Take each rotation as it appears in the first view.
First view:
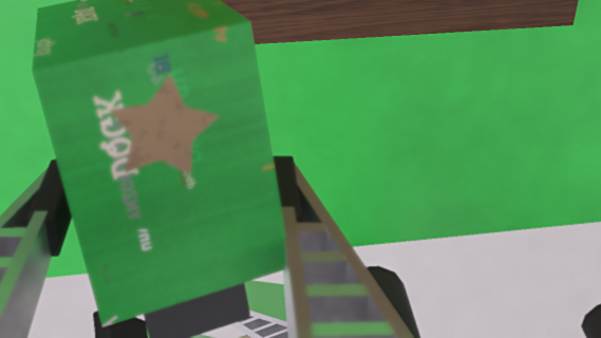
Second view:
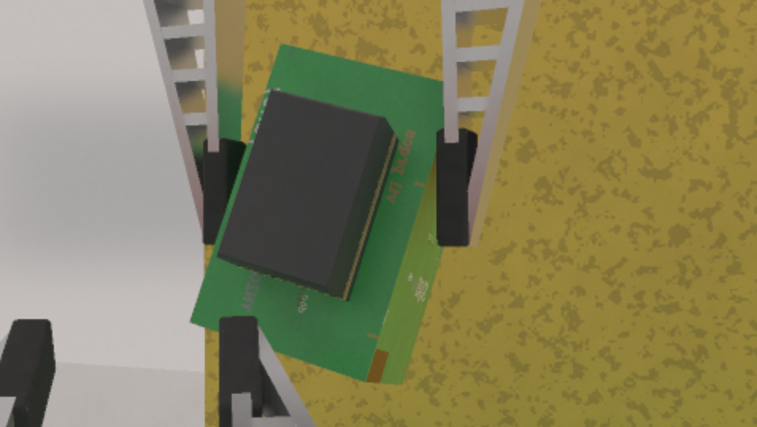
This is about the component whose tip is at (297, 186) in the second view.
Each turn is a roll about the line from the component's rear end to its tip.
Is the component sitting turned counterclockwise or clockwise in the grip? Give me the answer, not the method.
Counterclockwise
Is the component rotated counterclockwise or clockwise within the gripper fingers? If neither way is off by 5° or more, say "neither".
Counterclockwise
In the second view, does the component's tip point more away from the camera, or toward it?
Toward
